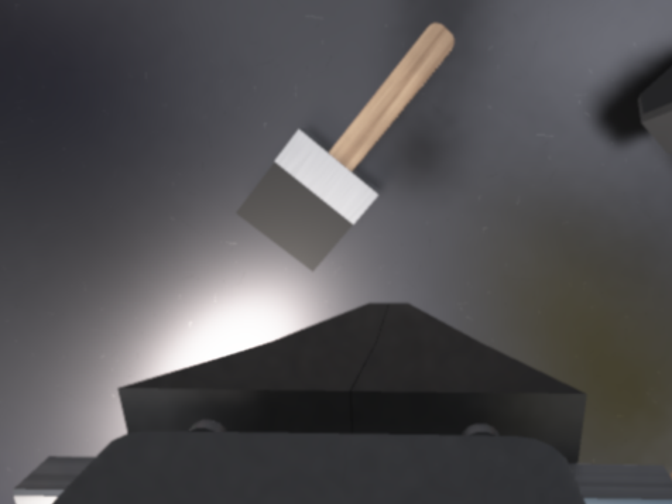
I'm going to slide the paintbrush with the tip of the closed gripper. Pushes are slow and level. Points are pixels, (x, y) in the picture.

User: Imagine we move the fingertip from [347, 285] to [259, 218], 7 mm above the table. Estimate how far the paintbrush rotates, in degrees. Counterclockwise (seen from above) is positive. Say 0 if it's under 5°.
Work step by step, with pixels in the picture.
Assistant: In the picture, it goes mostly left.
The center of mass is at [335, 168].
The push's line passes below the center of mass.
Pushing left, below the center of mass, turns it clockwise.
Answer: -32
